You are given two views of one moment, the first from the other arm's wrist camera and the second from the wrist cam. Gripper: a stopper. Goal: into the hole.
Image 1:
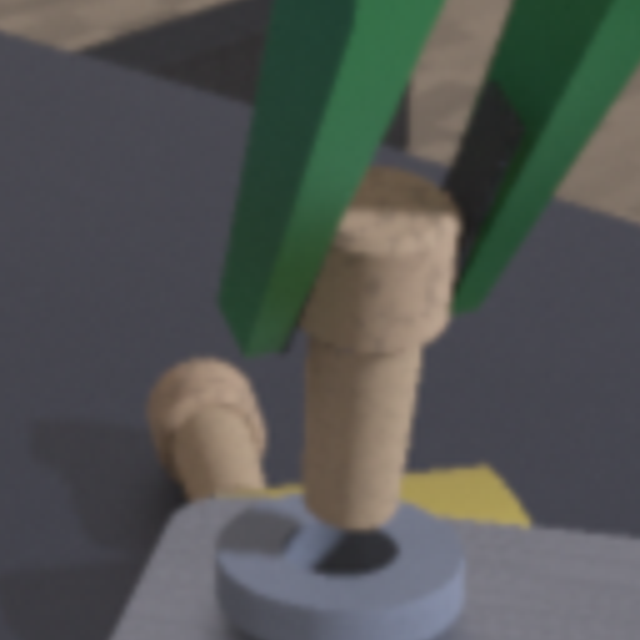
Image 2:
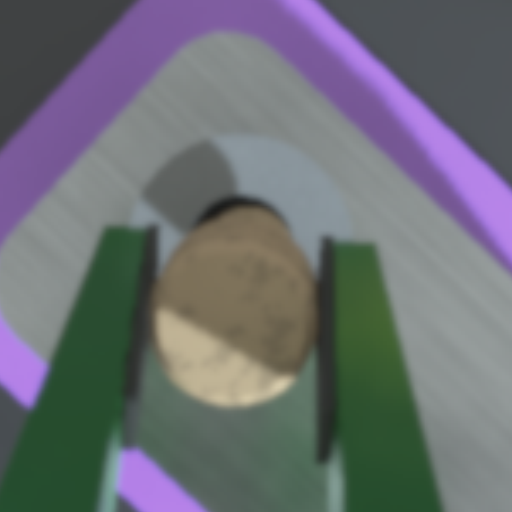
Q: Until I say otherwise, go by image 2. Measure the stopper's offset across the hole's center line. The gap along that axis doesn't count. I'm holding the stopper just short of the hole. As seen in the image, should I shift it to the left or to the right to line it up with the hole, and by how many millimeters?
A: To the left, 0.9 mm
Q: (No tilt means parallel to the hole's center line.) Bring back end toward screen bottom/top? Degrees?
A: Toward screen top, 9.0°
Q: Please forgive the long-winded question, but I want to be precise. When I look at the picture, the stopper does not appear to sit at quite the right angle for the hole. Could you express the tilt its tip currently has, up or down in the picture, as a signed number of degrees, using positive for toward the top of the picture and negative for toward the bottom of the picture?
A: +9.0°
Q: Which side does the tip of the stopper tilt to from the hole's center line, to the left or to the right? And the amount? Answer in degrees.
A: 3.3° right
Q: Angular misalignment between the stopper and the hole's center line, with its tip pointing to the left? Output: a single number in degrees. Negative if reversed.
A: -3.3
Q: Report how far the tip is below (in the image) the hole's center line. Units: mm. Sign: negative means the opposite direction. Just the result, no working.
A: 0.1
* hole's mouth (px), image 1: (340, 548)
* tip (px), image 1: (349, 500)
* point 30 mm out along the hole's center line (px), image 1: (351, 272)
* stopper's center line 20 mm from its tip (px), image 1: (365, 333)
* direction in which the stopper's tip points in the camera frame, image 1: [-0.08, 0.84, 0.53]
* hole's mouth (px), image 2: (240, 249)
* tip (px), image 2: (249, 251)
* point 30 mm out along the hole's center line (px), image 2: (242, 259)
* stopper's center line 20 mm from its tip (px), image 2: (239, 290)
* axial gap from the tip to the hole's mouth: 5.2 mm
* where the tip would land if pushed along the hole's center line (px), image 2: (248, 249)
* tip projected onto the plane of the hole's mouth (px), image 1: (348, 546)
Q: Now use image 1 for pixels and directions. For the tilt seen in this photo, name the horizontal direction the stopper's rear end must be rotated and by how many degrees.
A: Left, 2.3°
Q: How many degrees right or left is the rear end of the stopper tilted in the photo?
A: 2.3° right.
